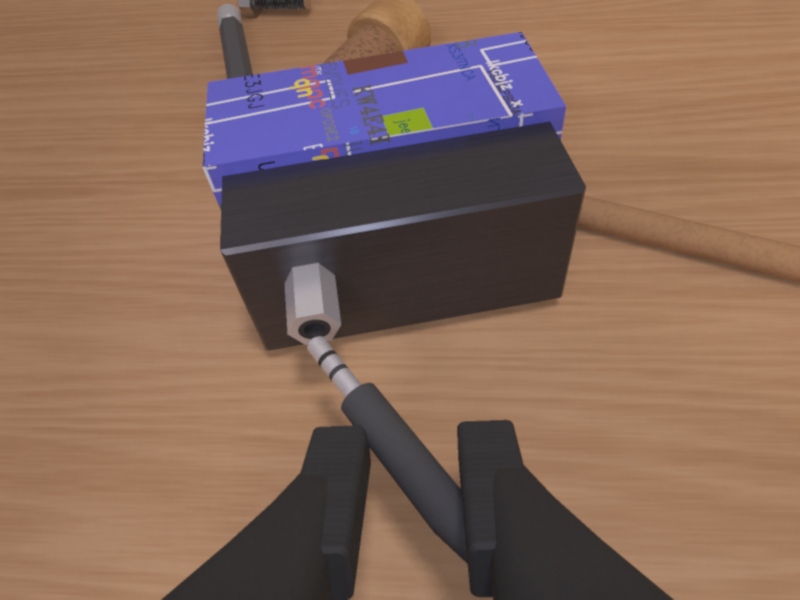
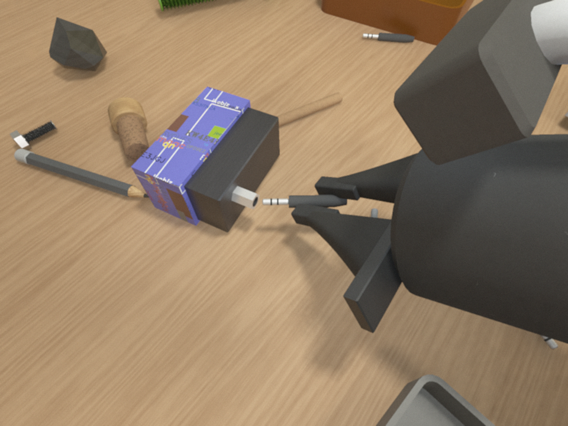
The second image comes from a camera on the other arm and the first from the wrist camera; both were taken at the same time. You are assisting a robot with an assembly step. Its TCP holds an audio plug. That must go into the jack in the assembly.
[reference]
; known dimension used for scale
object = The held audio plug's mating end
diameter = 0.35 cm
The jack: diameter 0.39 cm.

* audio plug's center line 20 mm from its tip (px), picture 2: (300, 201)

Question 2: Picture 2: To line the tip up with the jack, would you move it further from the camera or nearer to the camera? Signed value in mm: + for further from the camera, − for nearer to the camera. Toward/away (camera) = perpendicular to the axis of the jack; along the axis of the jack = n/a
2.1

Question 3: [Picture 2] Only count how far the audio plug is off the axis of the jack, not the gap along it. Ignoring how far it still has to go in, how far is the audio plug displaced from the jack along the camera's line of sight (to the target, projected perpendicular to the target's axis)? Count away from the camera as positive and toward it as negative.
-2.1 mm
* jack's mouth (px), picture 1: (314, 329)
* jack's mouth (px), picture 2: (255, 201)
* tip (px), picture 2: (262, 202)

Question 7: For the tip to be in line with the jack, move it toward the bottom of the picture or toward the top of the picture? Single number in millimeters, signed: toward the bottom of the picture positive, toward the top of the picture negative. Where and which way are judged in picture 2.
1.3
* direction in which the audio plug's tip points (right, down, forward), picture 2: [-1.00, 0.01, 0.01]
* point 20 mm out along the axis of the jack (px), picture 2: (288, 215)
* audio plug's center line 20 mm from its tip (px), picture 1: (379, 424)
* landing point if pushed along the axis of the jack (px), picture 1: (312, 321)
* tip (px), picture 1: (314, 342)

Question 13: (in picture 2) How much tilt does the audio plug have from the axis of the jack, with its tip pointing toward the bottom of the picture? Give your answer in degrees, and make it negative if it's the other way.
23

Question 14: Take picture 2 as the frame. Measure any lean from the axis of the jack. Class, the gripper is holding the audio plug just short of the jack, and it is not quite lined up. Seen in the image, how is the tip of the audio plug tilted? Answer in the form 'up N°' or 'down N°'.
down 23°

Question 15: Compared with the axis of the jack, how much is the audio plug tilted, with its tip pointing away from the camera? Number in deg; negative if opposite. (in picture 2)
-14

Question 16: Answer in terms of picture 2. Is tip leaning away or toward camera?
toward
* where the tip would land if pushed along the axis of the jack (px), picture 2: (255, 198)
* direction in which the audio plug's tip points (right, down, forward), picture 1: [-0.59, -0.61, 0.54]

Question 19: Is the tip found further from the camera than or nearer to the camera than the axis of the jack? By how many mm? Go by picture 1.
nearer, 2.4 mm

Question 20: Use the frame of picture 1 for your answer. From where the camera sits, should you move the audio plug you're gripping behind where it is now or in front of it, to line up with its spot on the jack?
Behind

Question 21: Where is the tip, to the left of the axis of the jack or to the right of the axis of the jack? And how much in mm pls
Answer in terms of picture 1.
left, 0.2 mm
